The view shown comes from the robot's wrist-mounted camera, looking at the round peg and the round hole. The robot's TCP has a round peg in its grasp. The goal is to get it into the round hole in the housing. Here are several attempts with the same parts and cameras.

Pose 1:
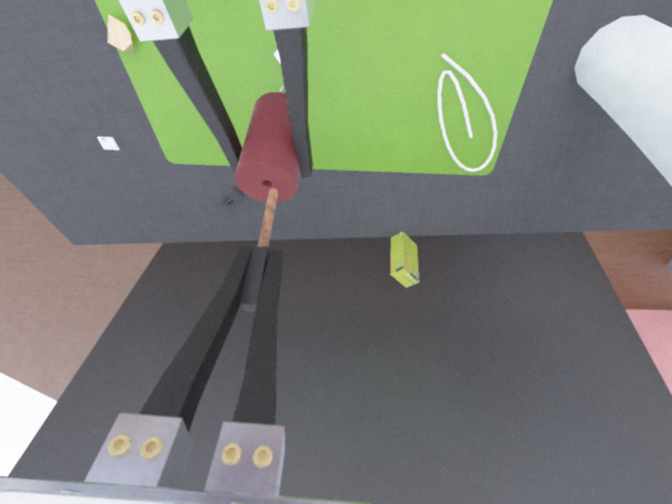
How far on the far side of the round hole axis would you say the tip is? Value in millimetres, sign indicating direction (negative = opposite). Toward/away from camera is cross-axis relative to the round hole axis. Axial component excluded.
1.5

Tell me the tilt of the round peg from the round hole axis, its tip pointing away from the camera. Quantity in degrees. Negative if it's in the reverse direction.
10

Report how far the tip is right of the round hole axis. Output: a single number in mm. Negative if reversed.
4.2

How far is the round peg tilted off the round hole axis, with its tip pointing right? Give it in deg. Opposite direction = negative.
0

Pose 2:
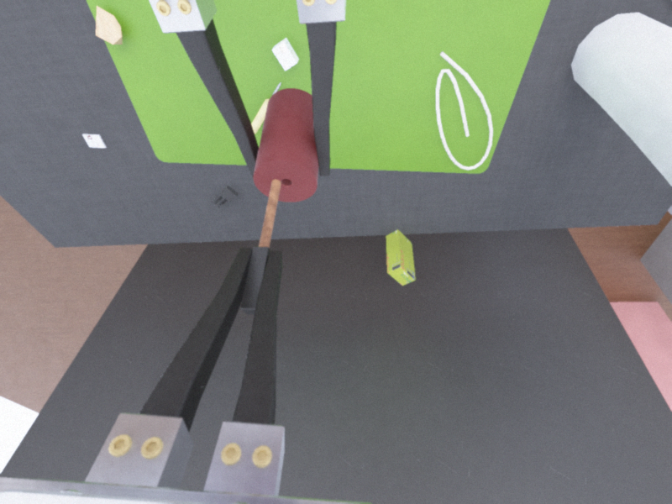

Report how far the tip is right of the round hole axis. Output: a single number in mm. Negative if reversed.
-5.3

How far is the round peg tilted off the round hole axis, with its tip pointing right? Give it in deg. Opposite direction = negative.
2
